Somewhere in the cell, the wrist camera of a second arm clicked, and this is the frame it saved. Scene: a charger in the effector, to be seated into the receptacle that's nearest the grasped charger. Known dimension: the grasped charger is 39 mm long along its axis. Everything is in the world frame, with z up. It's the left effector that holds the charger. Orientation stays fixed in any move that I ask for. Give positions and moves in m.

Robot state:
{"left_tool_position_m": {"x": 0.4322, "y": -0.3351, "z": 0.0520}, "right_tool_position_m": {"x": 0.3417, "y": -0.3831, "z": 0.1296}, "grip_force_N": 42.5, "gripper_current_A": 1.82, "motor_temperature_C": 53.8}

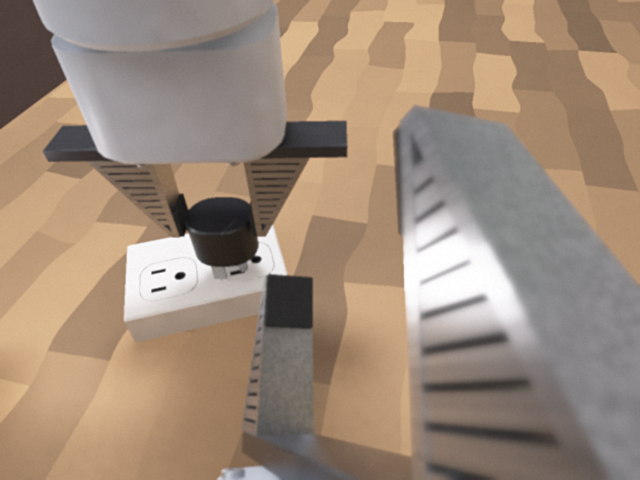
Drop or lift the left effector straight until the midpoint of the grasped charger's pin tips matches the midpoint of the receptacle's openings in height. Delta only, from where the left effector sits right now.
{"x": 0.0000, "y": 0.0000, "z": -0.0012}
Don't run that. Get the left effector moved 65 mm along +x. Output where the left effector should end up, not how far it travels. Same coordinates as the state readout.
{"x": 0.4972, "y": -0.3351, "z": 0.0520}
